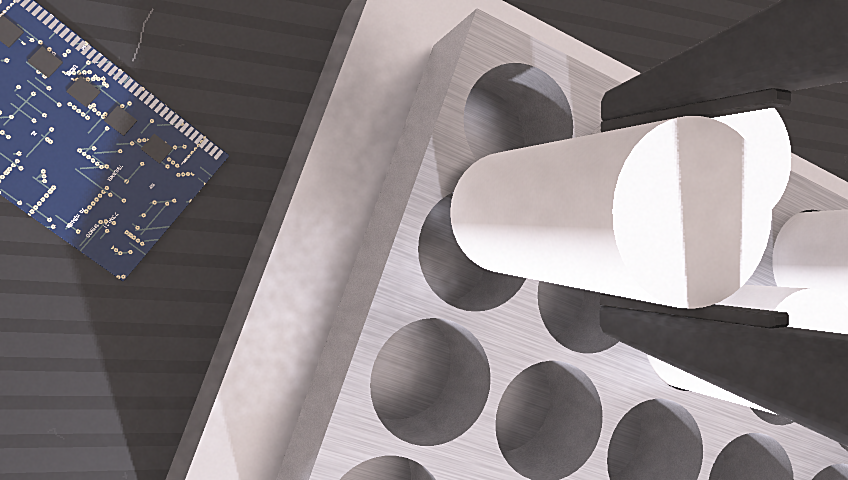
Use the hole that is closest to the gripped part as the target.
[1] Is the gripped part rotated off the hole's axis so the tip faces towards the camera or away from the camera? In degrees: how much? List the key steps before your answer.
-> If it were straight, the gripped part would be seen about 25° from end-on
It's seen about 25° from end-on
Its tail end leans 25 - 25 = 0°
Answer: 0°
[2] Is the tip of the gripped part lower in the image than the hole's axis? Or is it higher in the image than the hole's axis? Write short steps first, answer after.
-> Tip at (506, 212), hole at (477, 249)
Gap along the axis ≈ 3.9 mm
Pushed straight in, it lands at (500, 213)
Its miss has a component of 34.1 px up in the image
Scale that way ≈ 4.09 px/mm
Offset = 34.1 / 4.09 = 8.3 mm
Answer: Higher
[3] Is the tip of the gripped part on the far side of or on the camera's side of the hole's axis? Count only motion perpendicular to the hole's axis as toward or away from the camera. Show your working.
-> Tip at (506, 212), hole at (477, 249)
Gap along the axis ≈ 3.9 mm
Pushed straight in, it lands at (500, 213)
Its miss has a component of 25.5 px away from the camera
Scale that way ≈ 3.76 px/mm
Offset = 25.5 / 3.76 = 6.8 mm
Answer: Far side
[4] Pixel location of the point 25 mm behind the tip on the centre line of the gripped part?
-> (558, 212)
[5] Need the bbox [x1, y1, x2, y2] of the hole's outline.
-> [418, 187, 532, 311]
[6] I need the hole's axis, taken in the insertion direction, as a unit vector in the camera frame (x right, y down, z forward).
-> [-0.32, 0.02, 0.95]
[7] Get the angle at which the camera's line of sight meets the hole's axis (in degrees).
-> 23°
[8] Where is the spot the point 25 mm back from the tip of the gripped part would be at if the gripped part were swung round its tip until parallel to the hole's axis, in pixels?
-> (558, 205)
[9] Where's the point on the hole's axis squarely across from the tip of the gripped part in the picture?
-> (483, 249)
